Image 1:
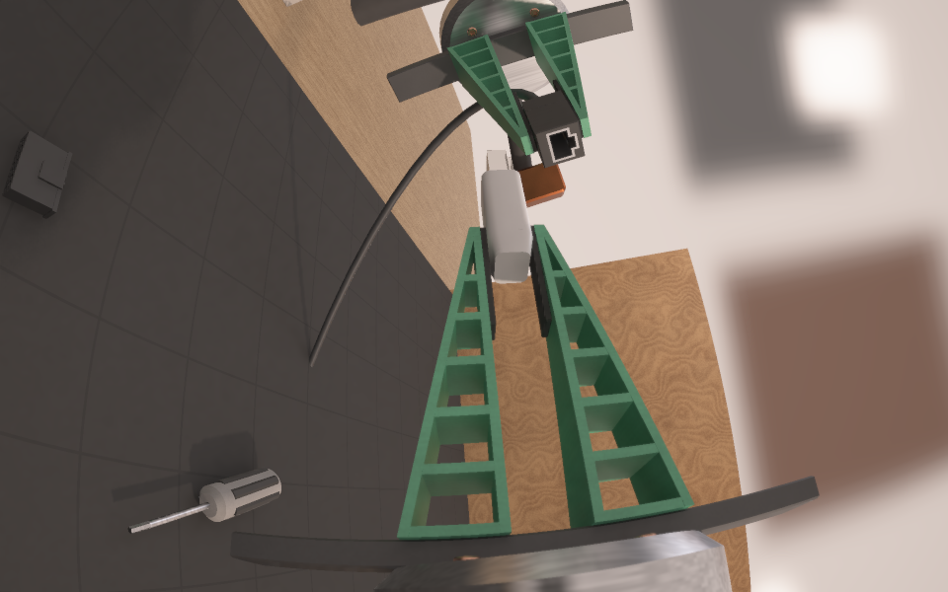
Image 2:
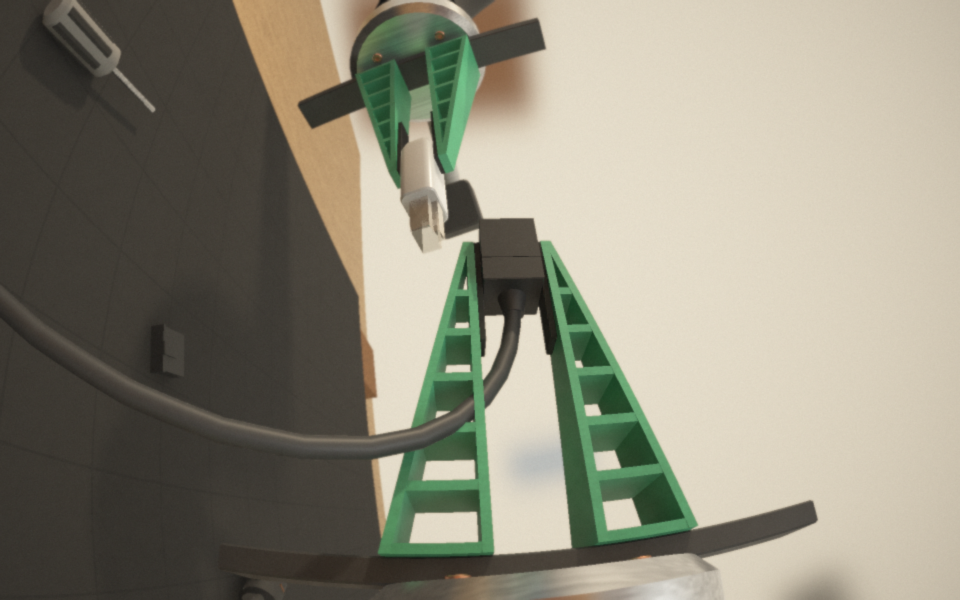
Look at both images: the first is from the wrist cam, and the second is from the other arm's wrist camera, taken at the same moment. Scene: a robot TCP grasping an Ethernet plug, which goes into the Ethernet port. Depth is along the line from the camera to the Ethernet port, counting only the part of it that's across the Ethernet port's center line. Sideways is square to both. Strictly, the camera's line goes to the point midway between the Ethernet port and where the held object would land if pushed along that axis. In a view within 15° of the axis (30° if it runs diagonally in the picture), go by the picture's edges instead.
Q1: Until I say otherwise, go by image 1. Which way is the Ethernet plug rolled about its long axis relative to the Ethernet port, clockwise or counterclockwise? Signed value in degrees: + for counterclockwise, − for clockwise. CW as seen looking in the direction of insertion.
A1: -18
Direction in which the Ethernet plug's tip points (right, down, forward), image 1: [-0.06, -0.80, 0.59]
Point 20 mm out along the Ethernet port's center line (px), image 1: (576, 178)
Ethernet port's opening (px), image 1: (560, 145)
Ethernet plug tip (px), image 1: (495, 162)
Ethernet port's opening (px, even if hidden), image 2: (504, 237)
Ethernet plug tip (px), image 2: (426, 240)
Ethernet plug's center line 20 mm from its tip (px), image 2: (424, 200)
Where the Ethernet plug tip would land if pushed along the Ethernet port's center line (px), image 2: (426, 247)
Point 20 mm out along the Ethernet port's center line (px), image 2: (499, 196)
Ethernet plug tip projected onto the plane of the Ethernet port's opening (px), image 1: (494, 157)
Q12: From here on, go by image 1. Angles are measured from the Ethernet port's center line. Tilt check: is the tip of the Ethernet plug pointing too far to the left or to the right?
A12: right
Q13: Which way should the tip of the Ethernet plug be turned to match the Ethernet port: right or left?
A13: Left
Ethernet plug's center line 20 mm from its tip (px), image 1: (501, 199)
